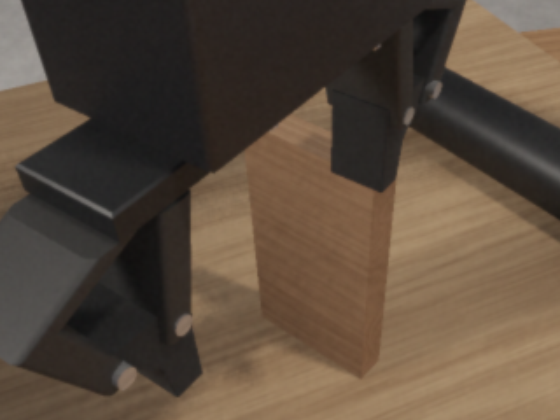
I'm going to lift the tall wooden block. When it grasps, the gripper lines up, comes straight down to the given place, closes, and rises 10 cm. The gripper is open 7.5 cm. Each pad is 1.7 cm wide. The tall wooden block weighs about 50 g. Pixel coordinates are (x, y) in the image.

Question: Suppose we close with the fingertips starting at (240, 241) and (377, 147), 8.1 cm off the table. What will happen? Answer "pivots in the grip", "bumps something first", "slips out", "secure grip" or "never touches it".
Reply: secure grip
